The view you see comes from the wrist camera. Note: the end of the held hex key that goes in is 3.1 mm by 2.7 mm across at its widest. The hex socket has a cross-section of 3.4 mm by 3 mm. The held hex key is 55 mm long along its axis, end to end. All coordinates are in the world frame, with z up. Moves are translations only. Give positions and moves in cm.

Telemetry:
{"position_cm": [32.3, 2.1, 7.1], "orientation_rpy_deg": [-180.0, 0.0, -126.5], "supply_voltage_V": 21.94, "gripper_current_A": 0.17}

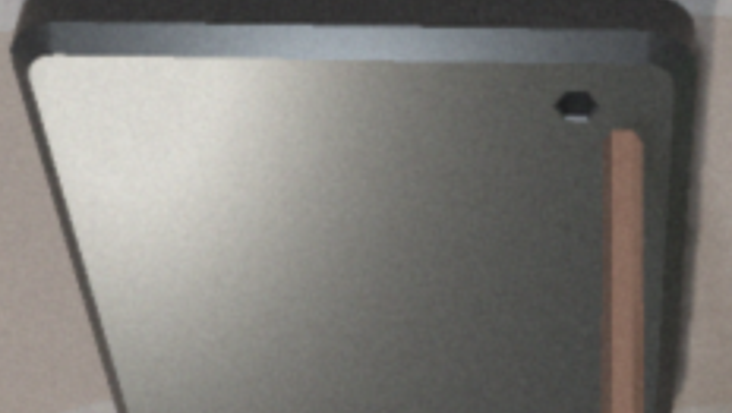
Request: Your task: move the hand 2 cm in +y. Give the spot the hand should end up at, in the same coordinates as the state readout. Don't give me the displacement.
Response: [32.3, 4.1, 7.1]
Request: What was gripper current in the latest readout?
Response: 0.17 A
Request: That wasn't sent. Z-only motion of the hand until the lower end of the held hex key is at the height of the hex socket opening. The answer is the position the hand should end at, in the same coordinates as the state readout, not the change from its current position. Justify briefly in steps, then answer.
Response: Now at [32.3, 2.1, 7.1]
Move by [0.0, 0.0, -0.7]
x: 32.3 + 0.0 = 32.3
y: 2.1 + 0.0 = 2.1
z: 7.1 - 0.7 = 6.4
Answer: [32.3, 2.1, 6.4]
